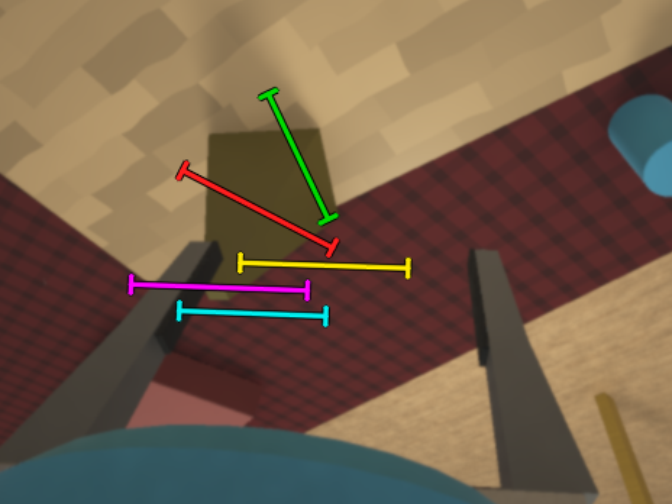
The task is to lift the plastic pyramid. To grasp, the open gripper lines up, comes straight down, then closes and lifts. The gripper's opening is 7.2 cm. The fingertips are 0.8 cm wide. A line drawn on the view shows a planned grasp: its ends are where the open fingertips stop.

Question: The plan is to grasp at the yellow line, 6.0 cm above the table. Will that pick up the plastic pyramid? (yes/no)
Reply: no
